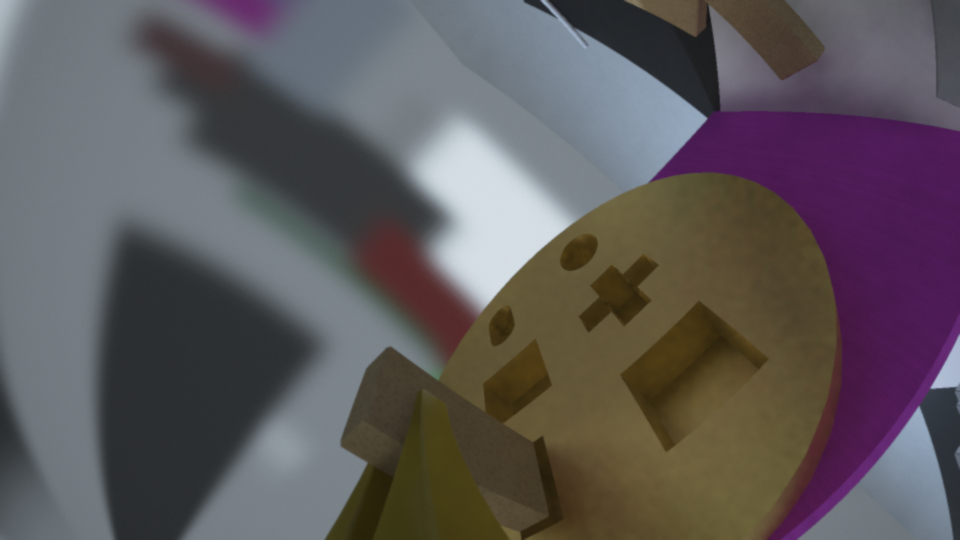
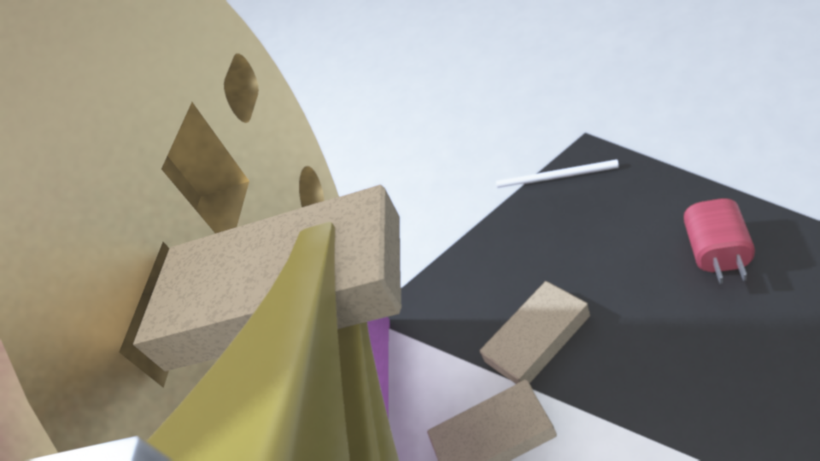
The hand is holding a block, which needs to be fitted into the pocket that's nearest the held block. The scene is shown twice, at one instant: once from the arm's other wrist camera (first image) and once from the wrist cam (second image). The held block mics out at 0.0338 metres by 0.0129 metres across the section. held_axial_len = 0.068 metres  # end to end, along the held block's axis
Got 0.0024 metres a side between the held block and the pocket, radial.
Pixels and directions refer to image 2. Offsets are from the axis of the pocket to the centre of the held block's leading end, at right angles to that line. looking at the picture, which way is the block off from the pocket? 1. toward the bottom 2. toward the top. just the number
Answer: 2
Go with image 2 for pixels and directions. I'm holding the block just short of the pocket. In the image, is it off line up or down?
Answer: up
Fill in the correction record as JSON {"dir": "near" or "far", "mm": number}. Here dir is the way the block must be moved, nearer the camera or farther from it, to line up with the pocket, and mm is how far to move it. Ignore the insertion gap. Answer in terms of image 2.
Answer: {"dir": "far", "mm": 0.8}
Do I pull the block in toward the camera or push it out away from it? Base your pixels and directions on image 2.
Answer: Push it out away from the camera, 0.8 mm.
